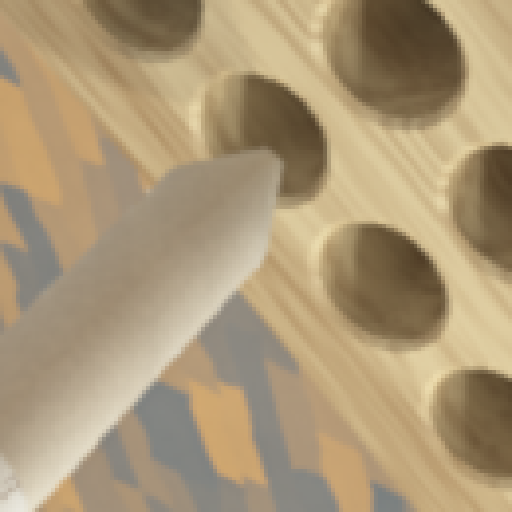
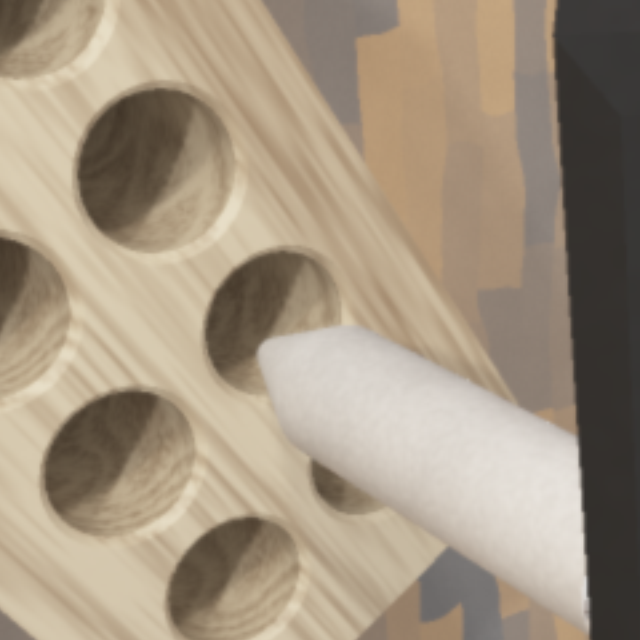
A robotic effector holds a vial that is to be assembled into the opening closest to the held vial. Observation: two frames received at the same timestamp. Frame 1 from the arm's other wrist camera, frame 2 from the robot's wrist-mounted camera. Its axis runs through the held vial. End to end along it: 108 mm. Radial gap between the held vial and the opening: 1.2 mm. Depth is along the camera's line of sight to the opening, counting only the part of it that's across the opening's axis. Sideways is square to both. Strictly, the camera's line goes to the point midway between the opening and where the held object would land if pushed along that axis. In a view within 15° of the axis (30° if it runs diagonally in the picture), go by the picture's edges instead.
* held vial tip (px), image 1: [267, 161]
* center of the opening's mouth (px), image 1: [259, 140]
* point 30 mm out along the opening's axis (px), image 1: [117, 293]
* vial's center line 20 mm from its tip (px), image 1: [168, 264]
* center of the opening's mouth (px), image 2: [280, 327]
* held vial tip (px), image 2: [271, 353]
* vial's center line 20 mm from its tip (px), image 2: [389, 421]
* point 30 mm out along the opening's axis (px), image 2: [448, 431]
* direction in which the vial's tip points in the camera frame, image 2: [-0.67, -0.35, 0.65]
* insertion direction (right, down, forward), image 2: [-0.64, -0.36, 0.67]
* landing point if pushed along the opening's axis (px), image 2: [247, 338]
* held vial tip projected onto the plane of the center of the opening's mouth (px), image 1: [287, 138]
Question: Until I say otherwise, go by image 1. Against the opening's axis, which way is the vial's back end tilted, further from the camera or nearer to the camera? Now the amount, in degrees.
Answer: 2 degrees further
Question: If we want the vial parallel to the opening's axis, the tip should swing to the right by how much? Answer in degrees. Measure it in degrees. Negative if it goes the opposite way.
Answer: -1
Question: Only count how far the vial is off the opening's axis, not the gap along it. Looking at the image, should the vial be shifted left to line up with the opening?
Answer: Yes
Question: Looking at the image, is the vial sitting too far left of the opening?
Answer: No
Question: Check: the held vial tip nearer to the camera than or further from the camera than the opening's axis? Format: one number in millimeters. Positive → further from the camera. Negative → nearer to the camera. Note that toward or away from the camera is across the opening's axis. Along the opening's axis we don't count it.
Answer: -2.9
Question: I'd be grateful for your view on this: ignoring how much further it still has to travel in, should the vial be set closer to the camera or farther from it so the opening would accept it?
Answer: farther
